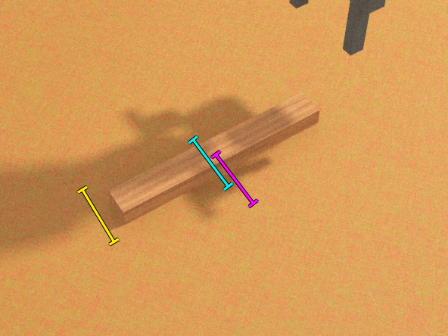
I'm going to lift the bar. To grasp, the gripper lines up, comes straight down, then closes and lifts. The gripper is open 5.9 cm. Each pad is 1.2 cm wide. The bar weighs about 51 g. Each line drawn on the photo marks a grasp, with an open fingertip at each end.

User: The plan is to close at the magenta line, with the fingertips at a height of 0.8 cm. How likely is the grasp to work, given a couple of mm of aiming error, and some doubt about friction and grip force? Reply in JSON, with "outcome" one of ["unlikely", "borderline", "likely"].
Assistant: {"outcome": "unlikely"}
